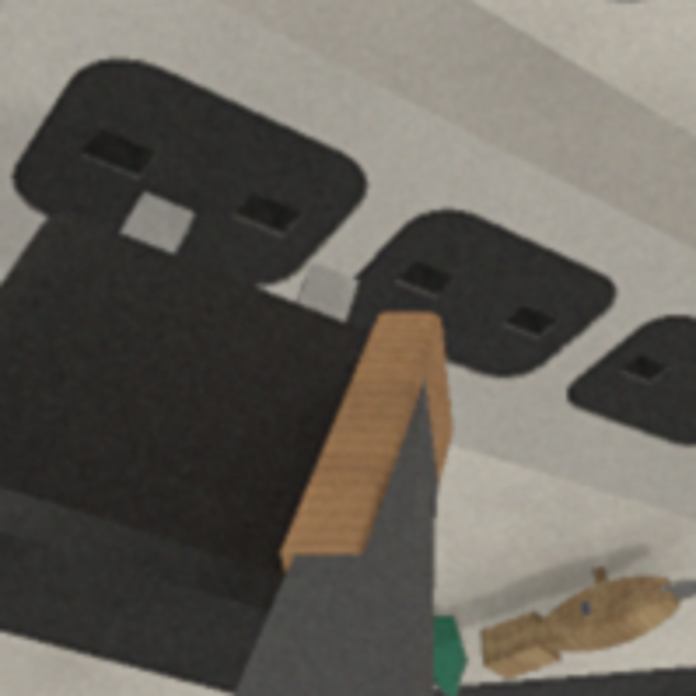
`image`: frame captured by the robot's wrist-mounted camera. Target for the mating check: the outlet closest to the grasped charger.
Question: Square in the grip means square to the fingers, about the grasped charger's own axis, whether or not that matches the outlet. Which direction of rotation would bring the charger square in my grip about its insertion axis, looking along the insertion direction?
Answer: Counterclockwise
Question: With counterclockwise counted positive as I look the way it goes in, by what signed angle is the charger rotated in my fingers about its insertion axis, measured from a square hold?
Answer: -31°
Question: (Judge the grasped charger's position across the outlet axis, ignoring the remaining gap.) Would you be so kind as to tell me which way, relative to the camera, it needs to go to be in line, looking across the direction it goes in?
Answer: Away from the camera
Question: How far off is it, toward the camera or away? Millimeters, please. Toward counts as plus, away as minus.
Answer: +7.7 mm
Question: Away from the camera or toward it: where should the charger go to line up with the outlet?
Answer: Away from it
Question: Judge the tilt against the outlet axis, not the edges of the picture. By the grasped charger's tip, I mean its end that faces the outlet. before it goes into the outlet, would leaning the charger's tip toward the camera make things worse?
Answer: no
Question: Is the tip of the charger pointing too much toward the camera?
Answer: No
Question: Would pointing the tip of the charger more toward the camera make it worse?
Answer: No
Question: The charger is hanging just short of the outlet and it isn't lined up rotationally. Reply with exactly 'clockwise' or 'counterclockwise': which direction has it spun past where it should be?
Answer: counterclockwise
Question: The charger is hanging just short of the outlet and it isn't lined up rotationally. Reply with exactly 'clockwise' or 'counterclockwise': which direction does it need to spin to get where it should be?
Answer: clockwise
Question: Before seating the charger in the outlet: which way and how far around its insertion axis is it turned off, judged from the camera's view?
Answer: counterclockwise 12°
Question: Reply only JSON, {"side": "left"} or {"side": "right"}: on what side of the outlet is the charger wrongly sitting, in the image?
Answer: {"side": "right"}
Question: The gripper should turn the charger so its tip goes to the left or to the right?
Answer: So the tip goes to the left.
